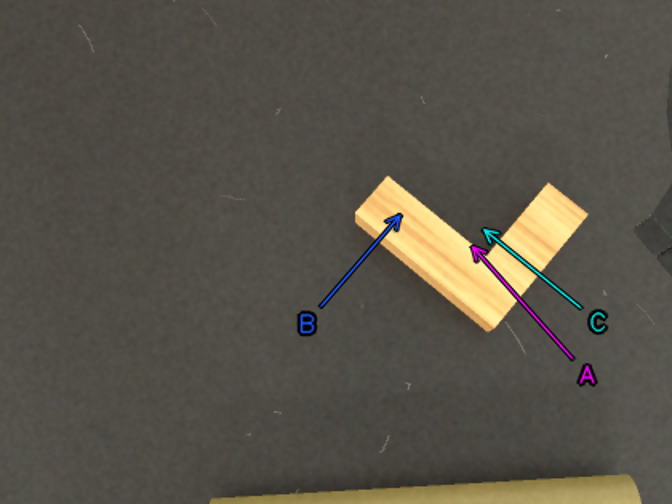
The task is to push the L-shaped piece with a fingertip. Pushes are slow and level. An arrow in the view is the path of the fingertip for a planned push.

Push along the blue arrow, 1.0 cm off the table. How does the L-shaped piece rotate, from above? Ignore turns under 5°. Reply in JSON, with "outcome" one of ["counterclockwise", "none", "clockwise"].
{"outcome": "clockwise"}
